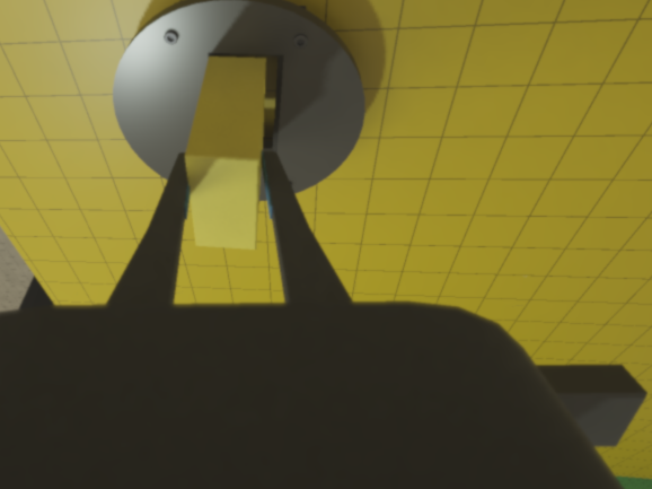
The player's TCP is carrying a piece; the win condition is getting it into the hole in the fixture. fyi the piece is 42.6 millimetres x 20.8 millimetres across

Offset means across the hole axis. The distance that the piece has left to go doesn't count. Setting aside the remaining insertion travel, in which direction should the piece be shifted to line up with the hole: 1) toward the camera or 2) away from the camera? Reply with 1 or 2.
2
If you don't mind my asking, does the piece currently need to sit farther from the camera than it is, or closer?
farther
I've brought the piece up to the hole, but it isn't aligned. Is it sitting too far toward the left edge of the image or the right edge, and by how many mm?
The left edge, 3.2 mm
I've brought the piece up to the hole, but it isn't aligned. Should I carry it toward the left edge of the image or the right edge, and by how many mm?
The right edge, 3.2 mm
